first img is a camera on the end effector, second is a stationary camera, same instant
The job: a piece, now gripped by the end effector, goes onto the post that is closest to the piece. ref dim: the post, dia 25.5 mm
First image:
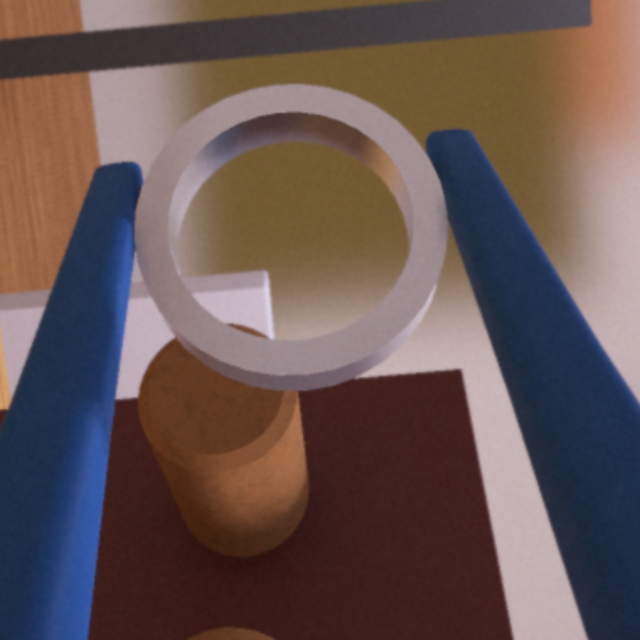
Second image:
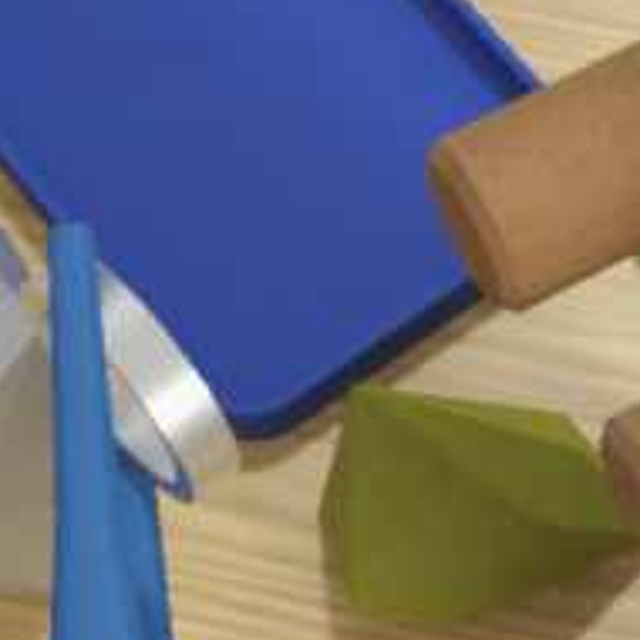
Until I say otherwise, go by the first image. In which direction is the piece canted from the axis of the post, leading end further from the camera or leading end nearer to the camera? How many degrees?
12° further
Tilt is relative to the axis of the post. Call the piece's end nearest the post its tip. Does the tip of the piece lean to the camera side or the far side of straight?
It leans to the far side, by 12°.
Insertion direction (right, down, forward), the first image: [0.06, 0.59, 0.80]
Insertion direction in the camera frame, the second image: [0.87, -0.45, 0.20]
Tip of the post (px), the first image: (215, 388)
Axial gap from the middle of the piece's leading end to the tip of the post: 45 mm
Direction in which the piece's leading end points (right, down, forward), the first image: [0.04, 0.41, 0.91]
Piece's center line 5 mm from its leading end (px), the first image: (291, 228)
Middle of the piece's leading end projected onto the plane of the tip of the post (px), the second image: (470, 201)
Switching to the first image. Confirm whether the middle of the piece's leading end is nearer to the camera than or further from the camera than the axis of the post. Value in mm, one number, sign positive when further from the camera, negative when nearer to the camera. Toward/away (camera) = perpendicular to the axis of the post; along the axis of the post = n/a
-6
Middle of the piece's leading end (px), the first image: (292, 244)
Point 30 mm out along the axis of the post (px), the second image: (262, 335)
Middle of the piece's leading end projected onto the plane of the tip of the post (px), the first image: (308, 403)
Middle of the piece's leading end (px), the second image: (154, 359)
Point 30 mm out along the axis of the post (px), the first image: (189, 292)
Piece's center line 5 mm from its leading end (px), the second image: (123, 383)
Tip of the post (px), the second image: (463, 234)
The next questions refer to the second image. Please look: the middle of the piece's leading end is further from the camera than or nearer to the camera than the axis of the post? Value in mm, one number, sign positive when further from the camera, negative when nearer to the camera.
-14
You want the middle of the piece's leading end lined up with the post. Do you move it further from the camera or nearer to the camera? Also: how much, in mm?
14 mm further
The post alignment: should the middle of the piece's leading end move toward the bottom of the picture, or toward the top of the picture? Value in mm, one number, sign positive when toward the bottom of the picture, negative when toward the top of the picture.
+3
